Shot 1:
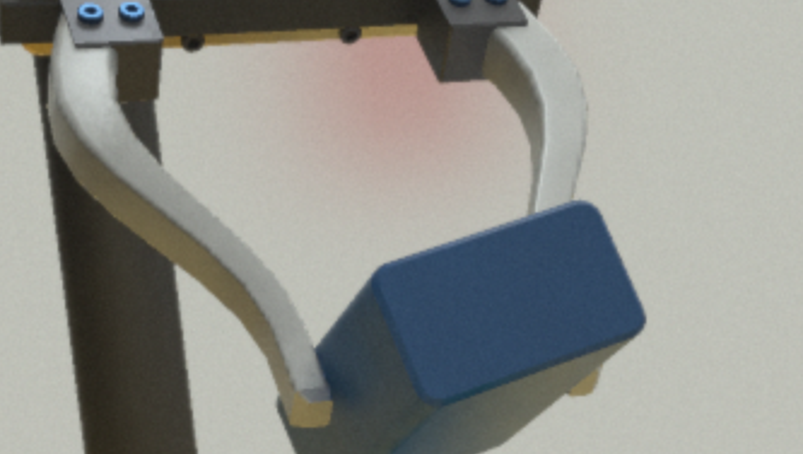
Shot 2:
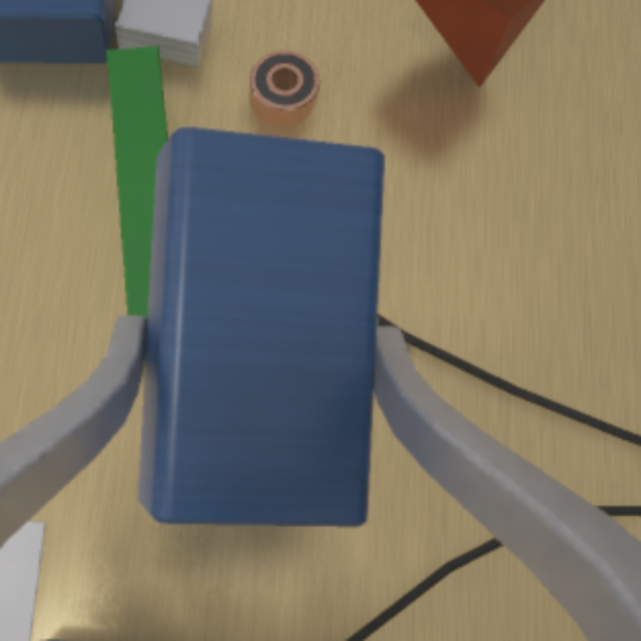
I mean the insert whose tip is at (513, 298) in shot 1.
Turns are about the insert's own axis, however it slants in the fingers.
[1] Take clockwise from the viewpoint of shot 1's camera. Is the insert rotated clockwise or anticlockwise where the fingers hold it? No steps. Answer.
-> Anticlockwise
